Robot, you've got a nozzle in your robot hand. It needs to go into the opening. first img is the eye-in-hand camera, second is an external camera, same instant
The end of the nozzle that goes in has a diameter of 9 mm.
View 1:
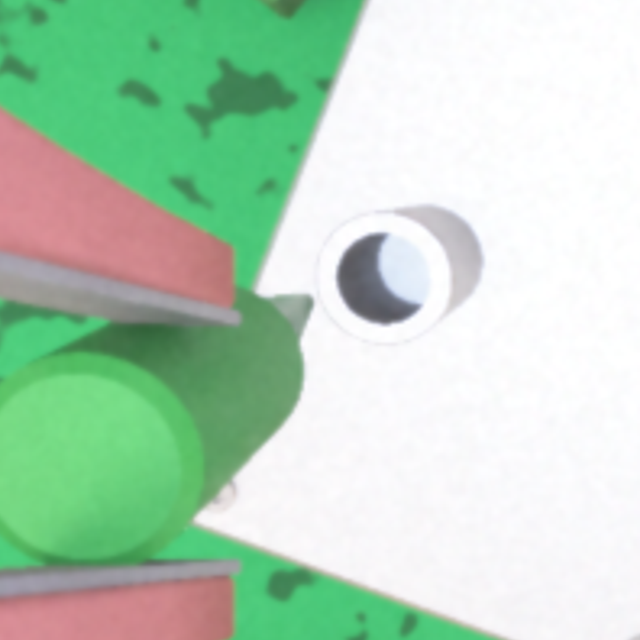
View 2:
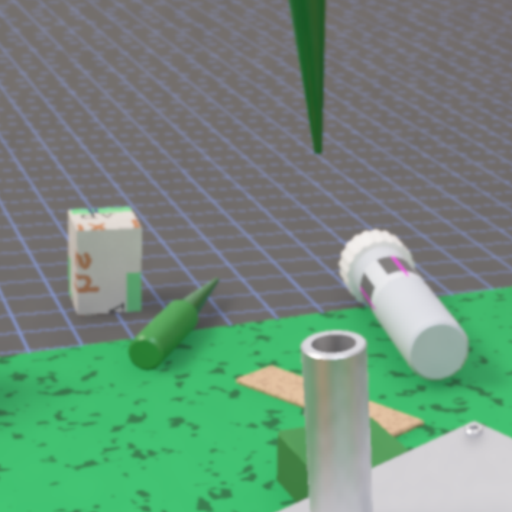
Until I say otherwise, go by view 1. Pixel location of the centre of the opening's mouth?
(383, 278)

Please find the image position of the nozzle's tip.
(304, 302)

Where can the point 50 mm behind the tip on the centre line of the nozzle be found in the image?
(190, 387)

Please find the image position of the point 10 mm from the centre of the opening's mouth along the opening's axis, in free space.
(372, 283)

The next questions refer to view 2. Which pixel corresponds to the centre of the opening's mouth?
(333, 343)

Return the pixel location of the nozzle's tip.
(318, 153)

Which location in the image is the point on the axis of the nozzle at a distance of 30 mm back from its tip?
(308, 18)

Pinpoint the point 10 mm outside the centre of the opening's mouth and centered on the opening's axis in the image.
(331, 302)

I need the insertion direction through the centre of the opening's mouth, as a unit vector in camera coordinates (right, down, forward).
[0.02, 0.95, 0.32]

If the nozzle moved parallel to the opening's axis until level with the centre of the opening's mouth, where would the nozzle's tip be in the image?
(327, 342)

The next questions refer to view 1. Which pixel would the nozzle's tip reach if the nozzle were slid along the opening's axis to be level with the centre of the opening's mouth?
(367, 277)

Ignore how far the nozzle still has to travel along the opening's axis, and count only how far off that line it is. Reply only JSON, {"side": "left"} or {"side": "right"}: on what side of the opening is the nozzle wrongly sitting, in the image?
{"side": "left"}

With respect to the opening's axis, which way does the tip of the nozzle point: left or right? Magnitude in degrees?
0.0°

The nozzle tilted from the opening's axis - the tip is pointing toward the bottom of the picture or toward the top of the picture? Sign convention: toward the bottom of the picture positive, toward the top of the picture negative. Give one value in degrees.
-2.9

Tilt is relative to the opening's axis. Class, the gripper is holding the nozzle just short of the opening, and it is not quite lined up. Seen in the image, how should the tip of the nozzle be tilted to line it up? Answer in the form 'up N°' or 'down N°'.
down 2.9°
